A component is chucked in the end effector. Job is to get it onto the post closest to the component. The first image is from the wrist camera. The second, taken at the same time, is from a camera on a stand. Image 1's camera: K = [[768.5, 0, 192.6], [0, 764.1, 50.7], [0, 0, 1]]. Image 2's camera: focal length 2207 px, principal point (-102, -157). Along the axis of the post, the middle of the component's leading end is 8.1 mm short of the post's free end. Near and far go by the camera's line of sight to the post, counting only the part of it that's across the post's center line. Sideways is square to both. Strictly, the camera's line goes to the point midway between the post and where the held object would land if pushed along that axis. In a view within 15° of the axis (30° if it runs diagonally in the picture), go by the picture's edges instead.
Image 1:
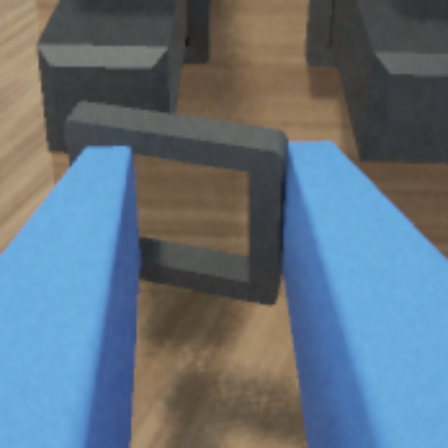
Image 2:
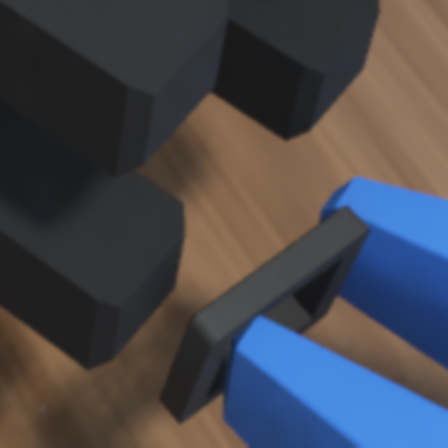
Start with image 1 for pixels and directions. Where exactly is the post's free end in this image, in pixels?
(103, 110)

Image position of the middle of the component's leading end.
(183, 194)

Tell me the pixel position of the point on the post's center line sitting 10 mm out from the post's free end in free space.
(90, 155)

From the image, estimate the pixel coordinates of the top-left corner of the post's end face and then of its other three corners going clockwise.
(50, 65), (151, 68), (153, 152), (58, 149)

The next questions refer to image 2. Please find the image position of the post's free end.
(149, 297)

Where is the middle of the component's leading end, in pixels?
(250, 303)

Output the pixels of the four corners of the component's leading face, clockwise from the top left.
(189, 316), (349, 200), (305, 291), (155, 401)

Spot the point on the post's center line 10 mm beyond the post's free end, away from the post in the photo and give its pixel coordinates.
(219, 346)

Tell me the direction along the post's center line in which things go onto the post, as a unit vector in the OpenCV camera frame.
[-0.76, -0.49, 0.42]

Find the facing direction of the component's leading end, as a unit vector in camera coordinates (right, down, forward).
[-0.60, -0.67, 0.44]

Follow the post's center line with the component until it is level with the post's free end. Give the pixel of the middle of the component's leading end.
(196, 265)

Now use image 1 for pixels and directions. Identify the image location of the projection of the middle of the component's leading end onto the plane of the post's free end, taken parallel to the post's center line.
(187, 155)

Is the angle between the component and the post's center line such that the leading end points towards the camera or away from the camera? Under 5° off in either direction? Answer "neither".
towards

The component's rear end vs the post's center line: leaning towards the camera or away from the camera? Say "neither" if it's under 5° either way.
away

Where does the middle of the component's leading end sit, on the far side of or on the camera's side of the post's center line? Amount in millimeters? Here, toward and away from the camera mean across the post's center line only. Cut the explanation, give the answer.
far side, 4.7 mm

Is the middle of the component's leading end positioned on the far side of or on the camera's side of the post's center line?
far side

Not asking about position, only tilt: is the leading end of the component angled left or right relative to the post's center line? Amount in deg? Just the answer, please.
right, 11°

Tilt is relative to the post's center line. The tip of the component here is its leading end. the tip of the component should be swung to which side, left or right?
left
